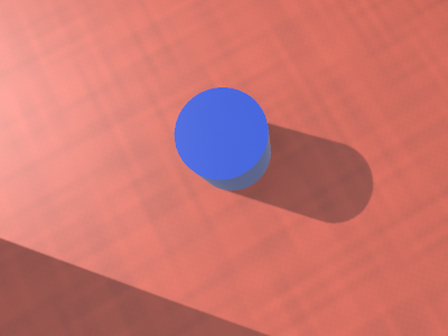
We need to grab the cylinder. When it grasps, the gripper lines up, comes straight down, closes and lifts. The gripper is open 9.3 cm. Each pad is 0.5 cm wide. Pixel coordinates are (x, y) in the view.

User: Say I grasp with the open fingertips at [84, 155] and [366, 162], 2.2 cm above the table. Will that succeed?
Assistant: Yes.
